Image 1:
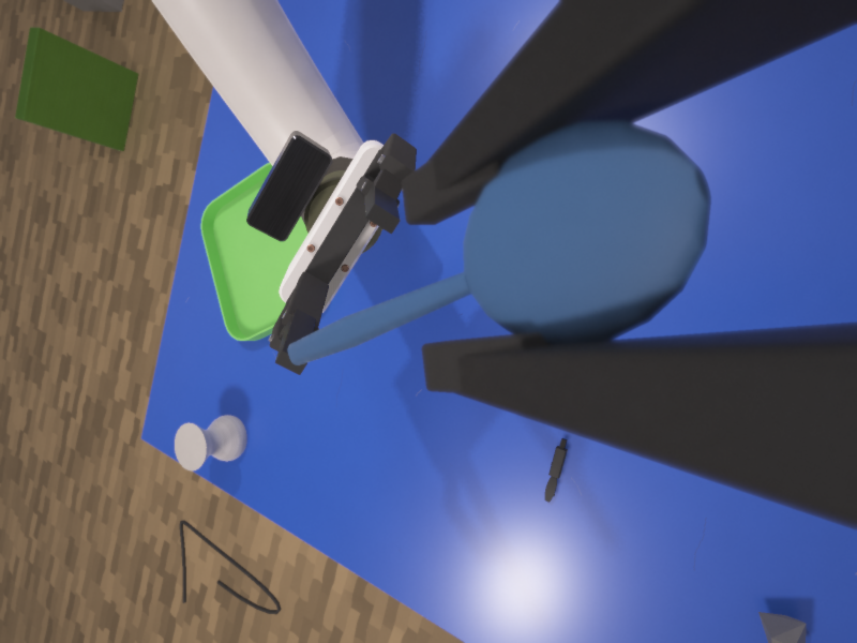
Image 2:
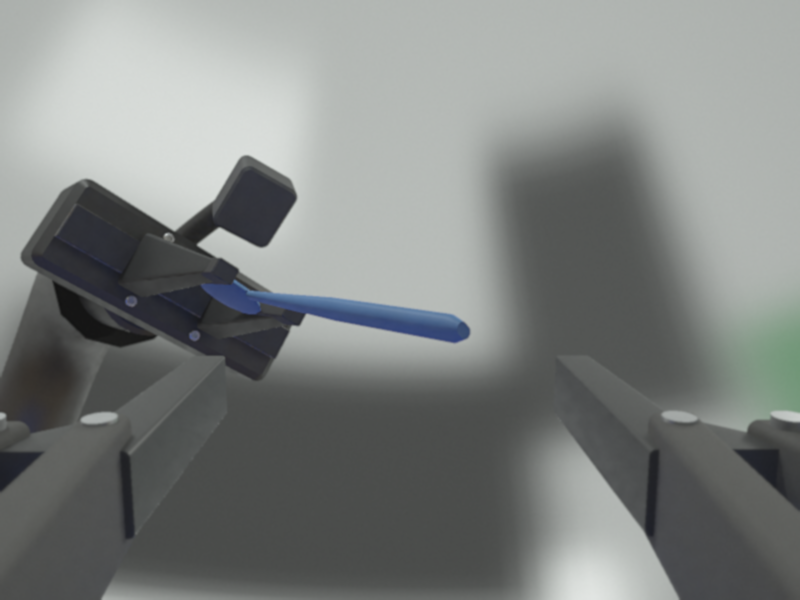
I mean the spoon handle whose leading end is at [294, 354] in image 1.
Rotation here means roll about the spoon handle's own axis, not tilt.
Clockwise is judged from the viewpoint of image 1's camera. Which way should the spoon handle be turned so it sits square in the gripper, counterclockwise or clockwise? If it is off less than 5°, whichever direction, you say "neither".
Clockwise
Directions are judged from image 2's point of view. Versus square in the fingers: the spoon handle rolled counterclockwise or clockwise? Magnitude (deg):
10.5° clockwise
